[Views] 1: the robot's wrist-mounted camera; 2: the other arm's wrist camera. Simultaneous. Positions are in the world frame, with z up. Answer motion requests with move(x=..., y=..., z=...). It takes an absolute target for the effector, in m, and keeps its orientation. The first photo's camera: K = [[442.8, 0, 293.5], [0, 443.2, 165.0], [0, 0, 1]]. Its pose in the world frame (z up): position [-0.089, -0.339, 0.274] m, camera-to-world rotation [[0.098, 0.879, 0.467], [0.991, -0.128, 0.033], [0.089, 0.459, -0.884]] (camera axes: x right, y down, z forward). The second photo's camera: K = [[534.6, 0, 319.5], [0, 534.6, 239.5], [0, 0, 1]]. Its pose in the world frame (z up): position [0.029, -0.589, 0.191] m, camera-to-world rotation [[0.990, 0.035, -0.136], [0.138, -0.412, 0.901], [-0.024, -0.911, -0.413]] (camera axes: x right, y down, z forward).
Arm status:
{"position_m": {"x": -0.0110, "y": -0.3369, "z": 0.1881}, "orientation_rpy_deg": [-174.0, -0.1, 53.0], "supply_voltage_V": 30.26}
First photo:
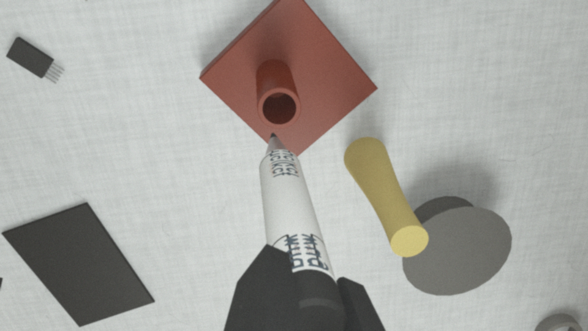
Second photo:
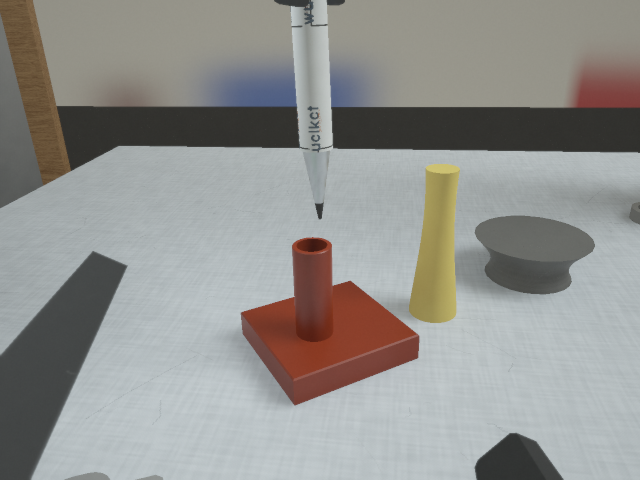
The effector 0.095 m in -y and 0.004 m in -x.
move(x=-0.0150, y=-0.4319, z=0.1881)
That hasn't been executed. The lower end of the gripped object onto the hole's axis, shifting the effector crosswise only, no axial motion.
move(x=-0.0165, y=-0.3323, z=0.1881)
